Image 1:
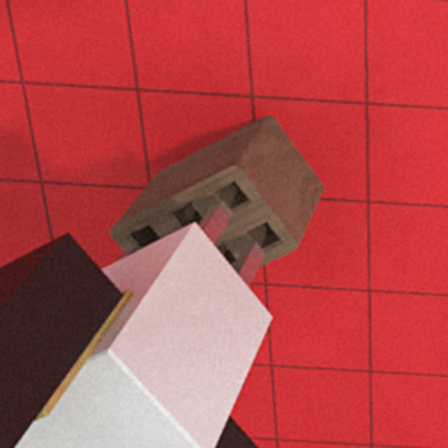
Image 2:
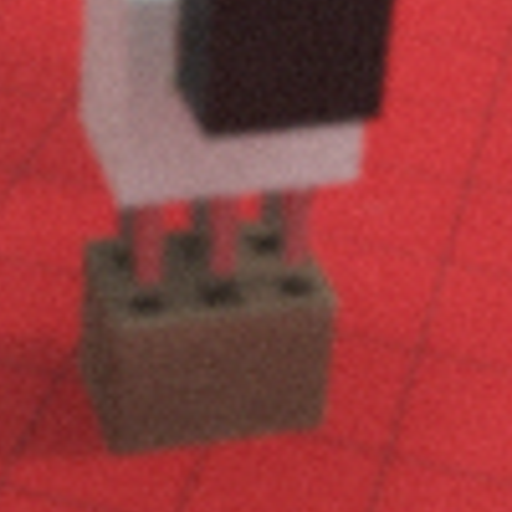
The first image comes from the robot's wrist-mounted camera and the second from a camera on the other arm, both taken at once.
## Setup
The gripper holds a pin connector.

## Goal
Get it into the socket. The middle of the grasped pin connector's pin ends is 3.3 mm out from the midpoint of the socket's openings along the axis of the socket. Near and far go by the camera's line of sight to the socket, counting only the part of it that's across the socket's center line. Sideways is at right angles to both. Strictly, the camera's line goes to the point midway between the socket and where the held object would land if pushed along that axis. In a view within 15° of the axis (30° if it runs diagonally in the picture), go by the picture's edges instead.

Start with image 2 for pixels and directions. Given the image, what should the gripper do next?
It's lined up and straight, so slide it straight in.

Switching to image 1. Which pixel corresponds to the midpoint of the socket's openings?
(203, 239)

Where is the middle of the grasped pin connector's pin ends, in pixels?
(194, 252)

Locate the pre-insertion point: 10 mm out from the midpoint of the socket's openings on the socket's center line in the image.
(177, 280)

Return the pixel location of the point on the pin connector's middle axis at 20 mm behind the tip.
(133, 347)

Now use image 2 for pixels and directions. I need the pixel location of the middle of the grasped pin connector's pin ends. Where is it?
(208, 245)

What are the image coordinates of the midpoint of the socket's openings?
(208, 270)

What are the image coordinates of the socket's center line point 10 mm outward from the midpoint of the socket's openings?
(214, 192)

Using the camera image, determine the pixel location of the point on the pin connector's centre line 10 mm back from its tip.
(214, 165)

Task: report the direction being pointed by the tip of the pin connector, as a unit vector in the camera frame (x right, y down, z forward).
[-0.05, 0.90, 0.42]

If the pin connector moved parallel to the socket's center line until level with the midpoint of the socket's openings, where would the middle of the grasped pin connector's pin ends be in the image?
(206, 270)

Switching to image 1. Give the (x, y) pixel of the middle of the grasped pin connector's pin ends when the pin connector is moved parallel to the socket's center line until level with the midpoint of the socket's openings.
(202, 239)
